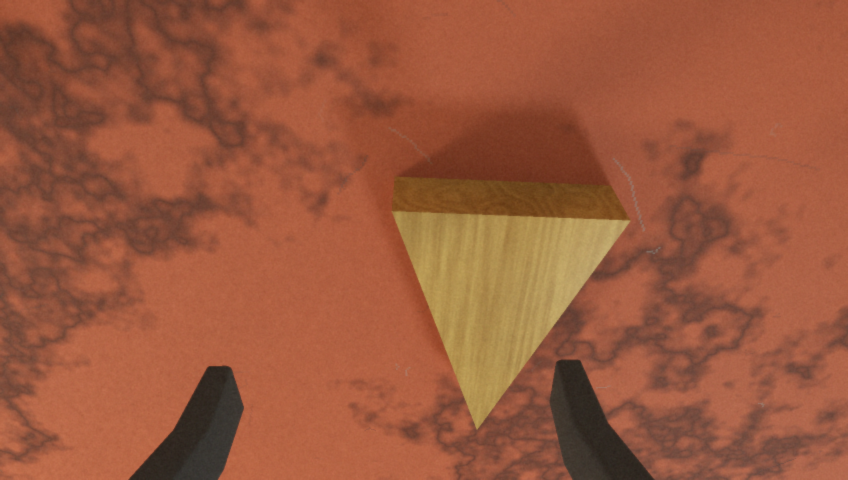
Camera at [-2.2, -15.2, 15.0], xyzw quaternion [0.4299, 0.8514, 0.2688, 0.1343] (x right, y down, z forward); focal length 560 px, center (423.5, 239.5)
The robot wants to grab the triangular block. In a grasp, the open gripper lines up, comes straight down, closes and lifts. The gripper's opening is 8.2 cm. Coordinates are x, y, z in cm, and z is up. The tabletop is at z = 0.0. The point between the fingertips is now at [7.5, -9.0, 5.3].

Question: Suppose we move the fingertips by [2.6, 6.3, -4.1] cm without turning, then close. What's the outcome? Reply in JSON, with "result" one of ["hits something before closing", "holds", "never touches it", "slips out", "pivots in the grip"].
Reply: {"result": "holds"}

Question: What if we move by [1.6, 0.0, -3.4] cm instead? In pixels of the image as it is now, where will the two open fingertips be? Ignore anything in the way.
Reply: [245, 330] and [498, 326]
